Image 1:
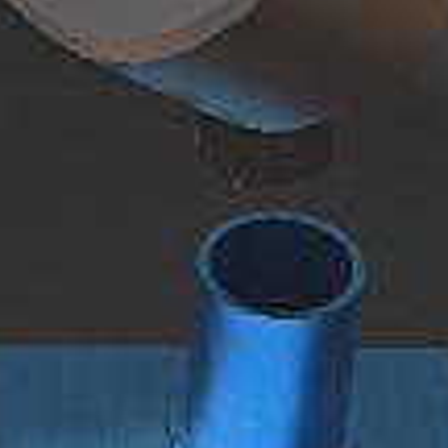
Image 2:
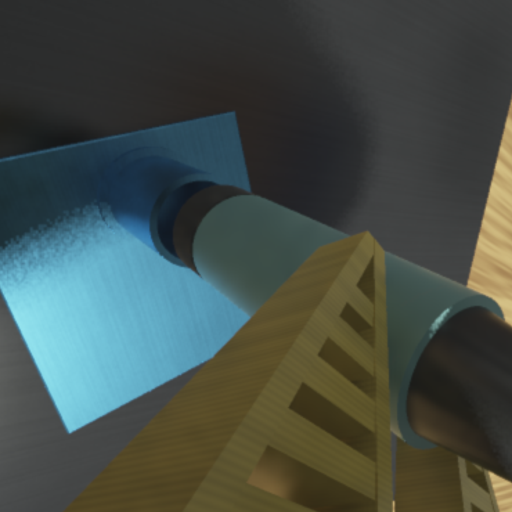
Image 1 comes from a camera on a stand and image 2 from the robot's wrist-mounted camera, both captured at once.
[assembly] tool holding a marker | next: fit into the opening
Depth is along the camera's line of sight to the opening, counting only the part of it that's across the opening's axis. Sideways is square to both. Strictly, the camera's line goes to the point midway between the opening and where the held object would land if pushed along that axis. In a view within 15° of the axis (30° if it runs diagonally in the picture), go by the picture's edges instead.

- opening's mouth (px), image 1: (281, 264)
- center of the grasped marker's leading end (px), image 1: (266, 149)
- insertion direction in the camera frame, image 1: [-0.06, 0.76, 0.65]
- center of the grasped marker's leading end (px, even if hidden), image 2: (218, 229)
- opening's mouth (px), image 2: (200, 221)
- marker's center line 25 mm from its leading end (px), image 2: (291, 272)
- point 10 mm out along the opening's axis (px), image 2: (222, 233)
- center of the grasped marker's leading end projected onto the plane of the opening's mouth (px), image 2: (184, 211)
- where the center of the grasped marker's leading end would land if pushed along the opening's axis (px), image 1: (257, 246)

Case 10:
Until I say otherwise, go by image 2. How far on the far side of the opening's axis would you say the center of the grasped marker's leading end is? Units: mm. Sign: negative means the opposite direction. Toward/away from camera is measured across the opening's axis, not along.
-4

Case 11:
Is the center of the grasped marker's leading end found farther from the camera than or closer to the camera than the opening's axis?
closer

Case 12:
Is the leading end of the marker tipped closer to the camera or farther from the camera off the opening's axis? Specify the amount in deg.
1° farther

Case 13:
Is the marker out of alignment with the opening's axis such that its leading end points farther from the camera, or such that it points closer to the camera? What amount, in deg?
1° farther

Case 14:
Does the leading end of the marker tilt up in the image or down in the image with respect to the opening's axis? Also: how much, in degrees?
2° up

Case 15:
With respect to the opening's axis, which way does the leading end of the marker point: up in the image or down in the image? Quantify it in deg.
2° up
